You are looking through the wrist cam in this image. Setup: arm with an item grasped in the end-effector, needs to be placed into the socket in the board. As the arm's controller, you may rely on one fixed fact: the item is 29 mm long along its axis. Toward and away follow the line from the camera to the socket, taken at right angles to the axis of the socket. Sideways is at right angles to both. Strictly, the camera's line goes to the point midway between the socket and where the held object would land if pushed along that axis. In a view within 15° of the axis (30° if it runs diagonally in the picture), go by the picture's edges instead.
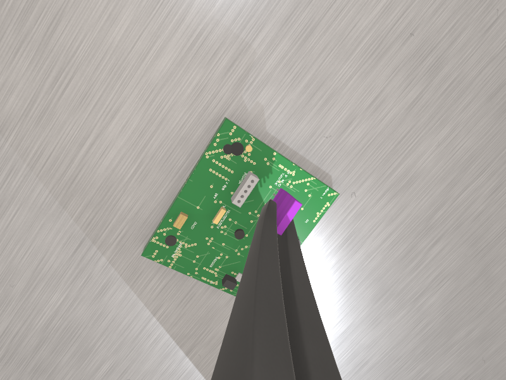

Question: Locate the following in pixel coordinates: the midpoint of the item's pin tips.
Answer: (270,199)
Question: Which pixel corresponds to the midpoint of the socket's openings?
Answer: (245,191)
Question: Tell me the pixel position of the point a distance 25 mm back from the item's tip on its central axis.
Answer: (285,215)
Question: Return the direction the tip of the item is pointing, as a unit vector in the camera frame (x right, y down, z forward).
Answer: [-0.24, -0.28, 0.93]
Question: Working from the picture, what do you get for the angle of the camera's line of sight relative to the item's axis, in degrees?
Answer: 25 degrees
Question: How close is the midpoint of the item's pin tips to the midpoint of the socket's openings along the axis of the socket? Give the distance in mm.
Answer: 0.8 mm
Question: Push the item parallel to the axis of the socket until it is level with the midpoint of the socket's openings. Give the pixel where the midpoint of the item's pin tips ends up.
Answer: (270,199)
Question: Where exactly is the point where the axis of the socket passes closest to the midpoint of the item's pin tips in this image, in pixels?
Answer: (245,192)
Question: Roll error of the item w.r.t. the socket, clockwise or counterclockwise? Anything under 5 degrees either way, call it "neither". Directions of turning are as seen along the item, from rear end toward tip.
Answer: neither
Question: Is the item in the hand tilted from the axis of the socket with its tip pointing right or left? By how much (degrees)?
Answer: left, 5 degrees
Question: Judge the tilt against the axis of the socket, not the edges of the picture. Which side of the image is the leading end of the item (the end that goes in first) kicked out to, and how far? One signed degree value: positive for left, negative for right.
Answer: 5°
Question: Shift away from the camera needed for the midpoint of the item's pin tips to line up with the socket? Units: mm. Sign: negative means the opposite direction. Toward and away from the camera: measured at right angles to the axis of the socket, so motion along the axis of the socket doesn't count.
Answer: -11.1
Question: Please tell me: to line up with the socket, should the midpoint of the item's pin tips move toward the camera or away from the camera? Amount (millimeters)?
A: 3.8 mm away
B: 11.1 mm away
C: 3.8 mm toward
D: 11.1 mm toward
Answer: D
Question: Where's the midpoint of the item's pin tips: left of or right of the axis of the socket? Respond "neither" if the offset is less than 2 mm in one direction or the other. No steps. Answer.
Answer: right
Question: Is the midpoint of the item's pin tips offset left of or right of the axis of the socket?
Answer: right
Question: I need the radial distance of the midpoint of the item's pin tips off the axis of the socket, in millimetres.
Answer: 15.4 mm
